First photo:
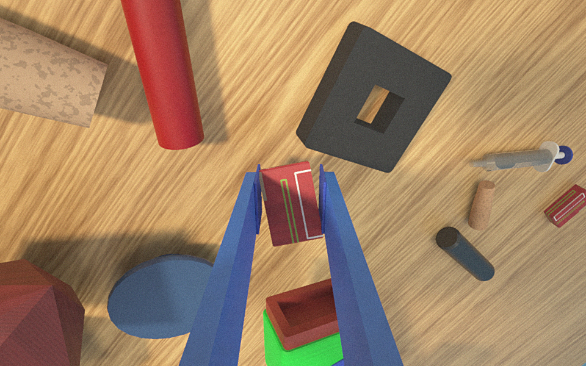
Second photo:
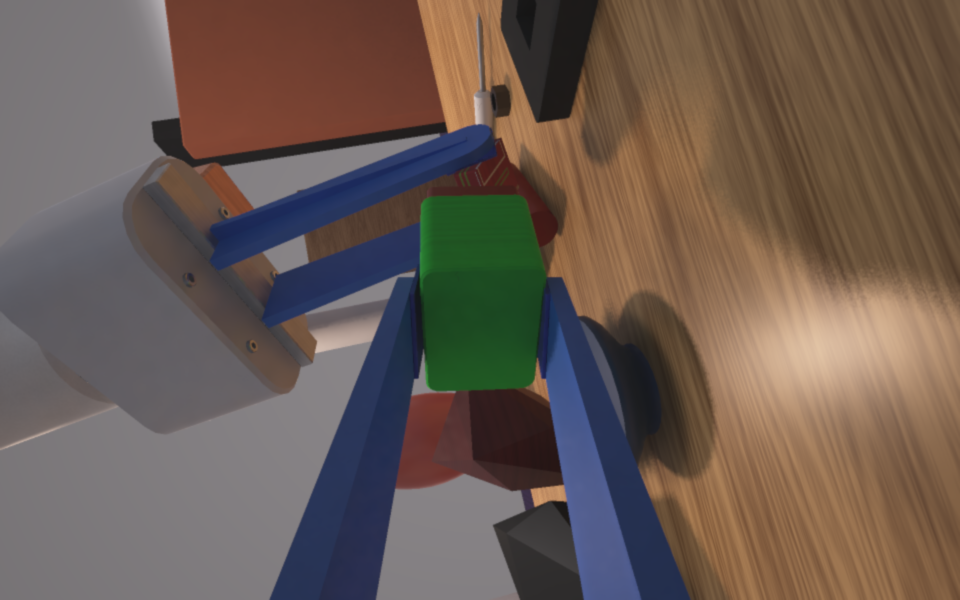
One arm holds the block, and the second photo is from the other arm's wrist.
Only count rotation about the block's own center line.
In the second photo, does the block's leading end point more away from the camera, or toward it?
toward

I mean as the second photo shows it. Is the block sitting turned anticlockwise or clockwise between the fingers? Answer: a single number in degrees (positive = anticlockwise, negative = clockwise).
2

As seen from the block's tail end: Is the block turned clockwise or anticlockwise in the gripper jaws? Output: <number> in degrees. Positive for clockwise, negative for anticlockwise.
2
